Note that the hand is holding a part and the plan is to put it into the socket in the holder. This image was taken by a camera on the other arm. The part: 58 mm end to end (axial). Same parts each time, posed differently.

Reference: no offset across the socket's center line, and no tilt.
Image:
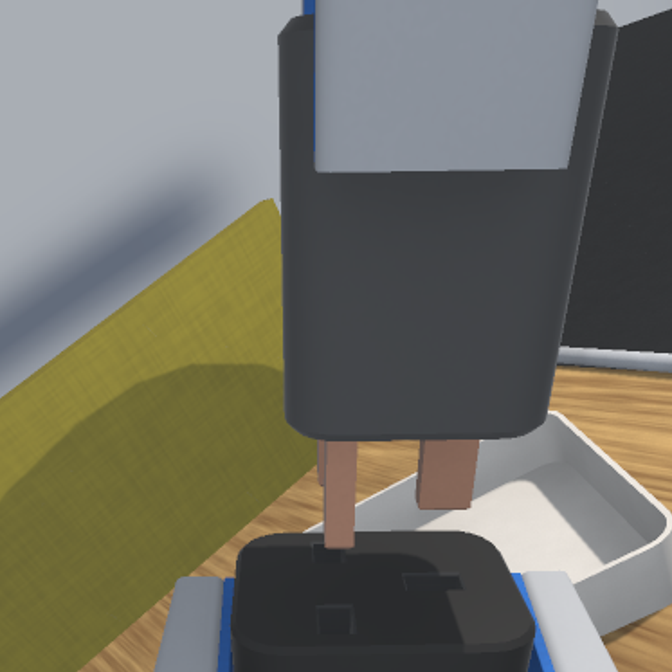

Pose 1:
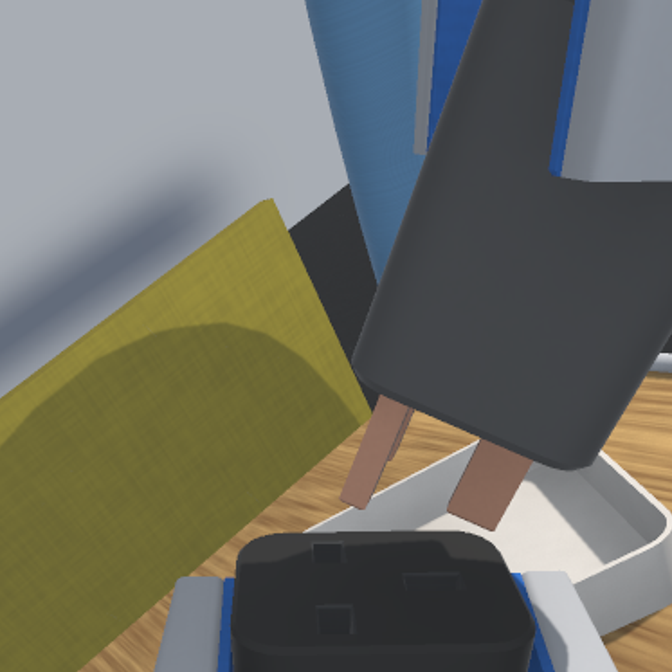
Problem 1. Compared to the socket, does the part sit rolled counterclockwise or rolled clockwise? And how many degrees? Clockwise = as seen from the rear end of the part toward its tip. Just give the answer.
clockwise, 17°
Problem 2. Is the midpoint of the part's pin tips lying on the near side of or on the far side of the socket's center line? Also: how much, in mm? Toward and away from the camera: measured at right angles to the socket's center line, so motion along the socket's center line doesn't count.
far side, 1.0 mm
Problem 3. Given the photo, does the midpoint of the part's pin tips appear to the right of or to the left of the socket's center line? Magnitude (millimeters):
right, 4.7 mm

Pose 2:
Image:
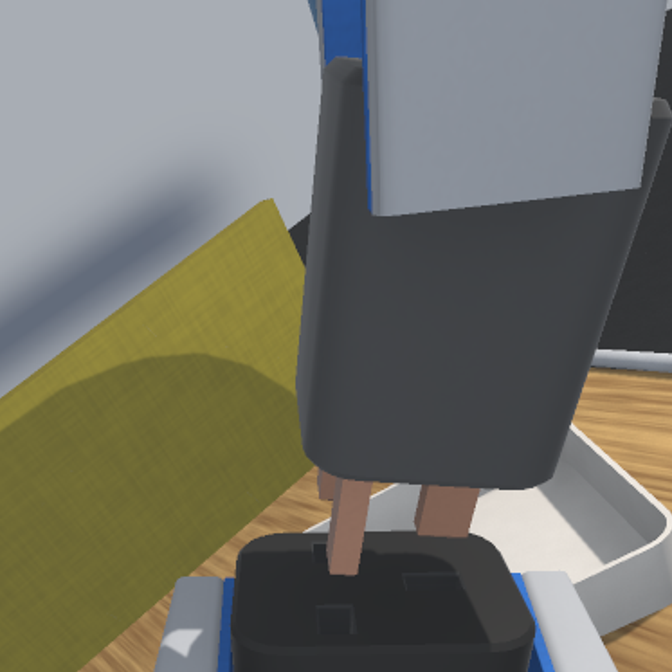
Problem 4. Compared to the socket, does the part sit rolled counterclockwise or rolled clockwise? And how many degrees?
counterclockwise, 2°
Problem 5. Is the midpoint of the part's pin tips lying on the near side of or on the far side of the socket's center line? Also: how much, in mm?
far side, 0.3 mm
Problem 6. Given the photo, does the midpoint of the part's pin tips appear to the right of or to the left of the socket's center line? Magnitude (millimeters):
right, 0.2 mm

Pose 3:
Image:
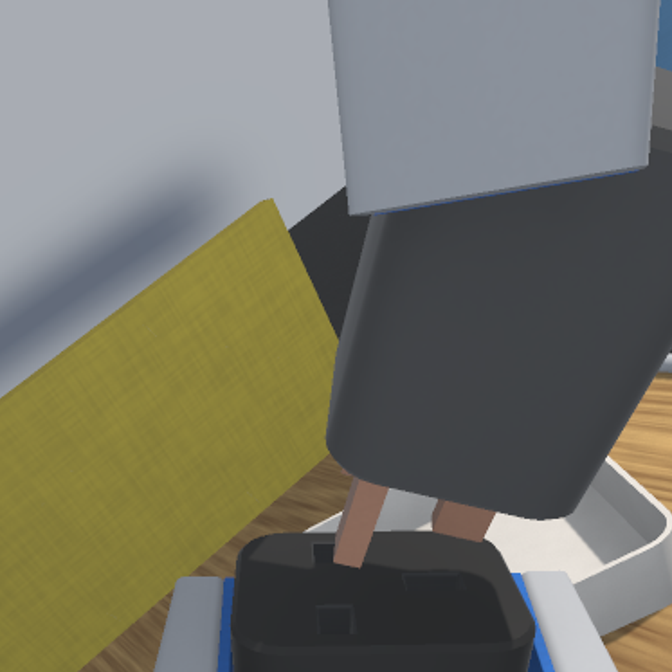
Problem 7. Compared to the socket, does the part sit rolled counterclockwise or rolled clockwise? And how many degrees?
clockwise, 5°
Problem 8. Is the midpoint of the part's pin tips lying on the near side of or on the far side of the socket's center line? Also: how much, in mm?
near side, 0.7 mm
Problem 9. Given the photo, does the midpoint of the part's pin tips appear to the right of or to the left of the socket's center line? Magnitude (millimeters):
right, 2.5 mm

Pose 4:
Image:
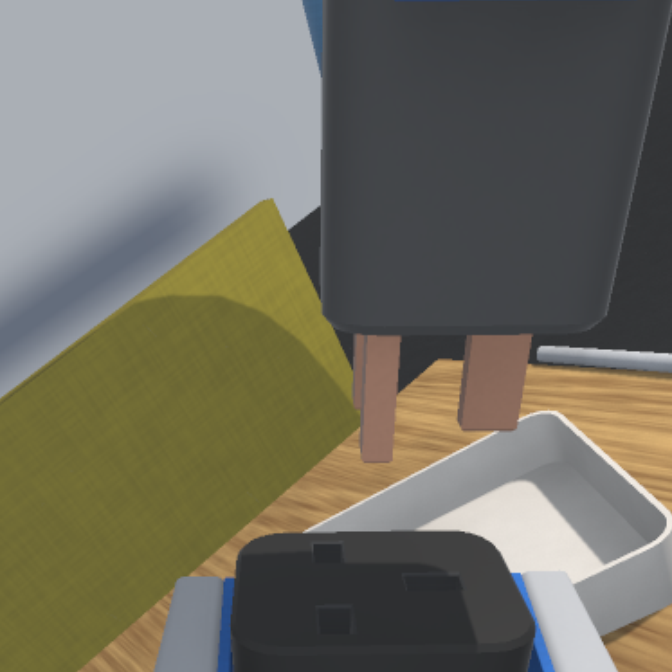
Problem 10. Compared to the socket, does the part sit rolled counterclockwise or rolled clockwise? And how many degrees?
clockwise, 2°
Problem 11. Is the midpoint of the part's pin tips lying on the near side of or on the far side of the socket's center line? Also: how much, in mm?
far side, 1.0 mm
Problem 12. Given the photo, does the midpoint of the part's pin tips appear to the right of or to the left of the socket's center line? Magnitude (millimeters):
right, 5.0 mm

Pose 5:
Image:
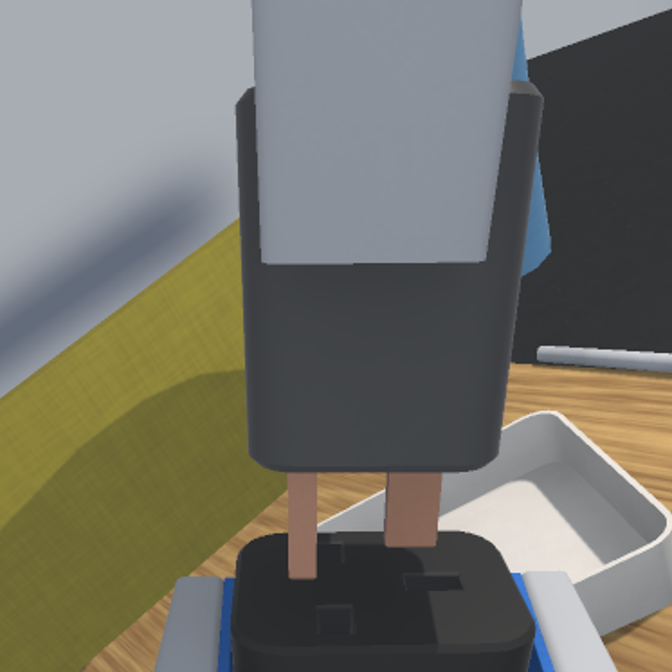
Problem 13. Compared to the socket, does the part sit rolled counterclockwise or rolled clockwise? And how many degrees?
clockwise, 2°
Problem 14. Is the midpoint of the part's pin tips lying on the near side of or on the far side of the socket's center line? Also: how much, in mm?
near side, 0.7 mm
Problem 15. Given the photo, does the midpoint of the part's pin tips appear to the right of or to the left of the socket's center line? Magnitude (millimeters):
left, 4.7 mm

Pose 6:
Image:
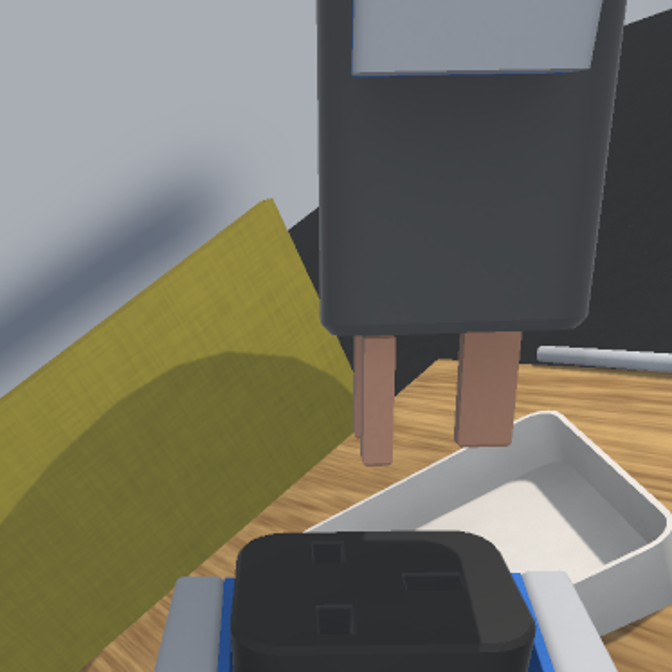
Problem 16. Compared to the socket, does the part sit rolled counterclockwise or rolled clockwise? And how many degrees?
clockwise, 2°
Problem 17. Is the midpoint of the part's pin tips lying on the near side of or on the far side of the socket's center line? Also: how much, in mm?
far side, 4.3 mm
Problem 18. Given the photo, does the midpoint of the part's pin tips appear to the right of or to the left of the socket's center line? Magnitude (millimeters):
right, 5.1 mm

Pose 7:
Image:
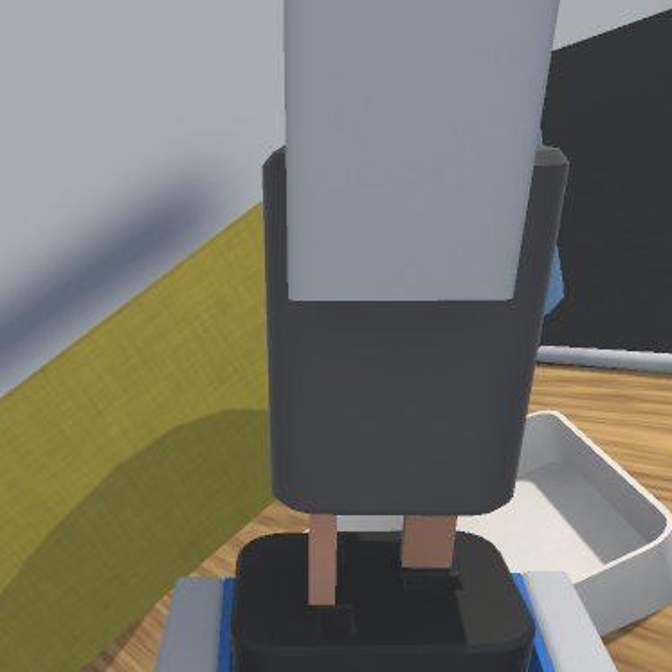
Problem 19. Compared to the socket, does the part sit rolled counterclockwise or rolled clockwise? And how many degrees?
clockwise, 4°
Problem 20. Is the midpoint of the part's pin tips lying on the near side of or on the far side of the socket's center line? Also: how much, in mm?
far side, 1.8 mm
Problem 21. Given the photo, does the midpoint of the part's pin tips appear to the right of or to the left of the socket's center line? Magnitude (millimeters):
left, 1.7 mm
